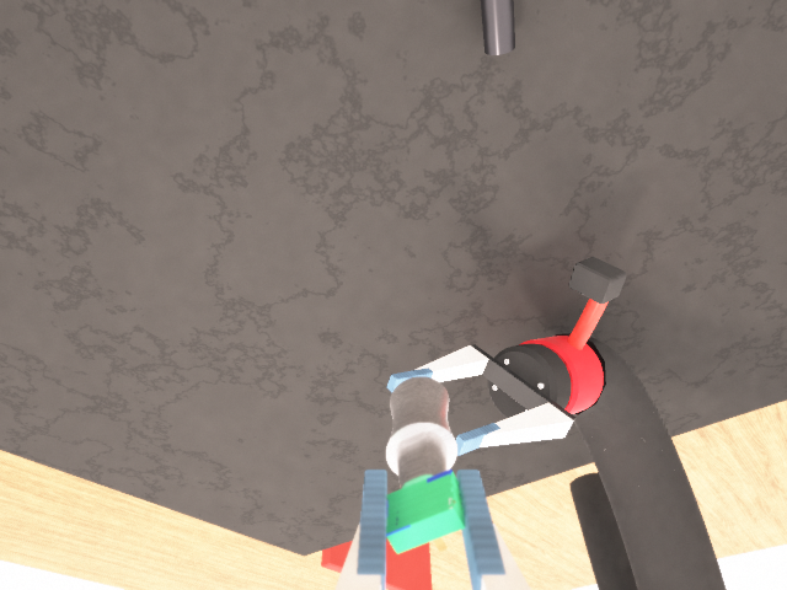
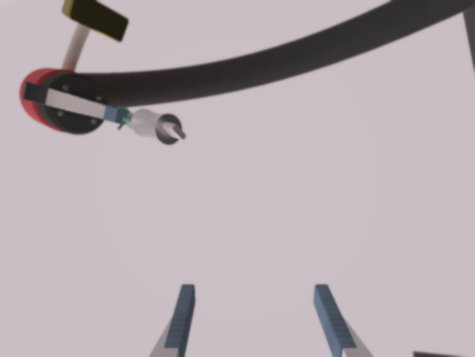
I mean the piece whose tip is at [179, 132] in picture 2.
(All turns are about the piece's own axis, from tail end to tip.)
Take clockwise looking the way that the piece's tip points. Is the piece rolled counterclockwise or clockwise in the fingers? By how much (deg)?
Counterclockwise, 27°
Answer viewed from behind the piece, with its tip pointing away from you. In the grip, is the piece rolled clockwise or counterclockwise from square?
Counterclockwise
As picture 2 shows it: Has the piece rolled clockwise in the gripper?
Yes
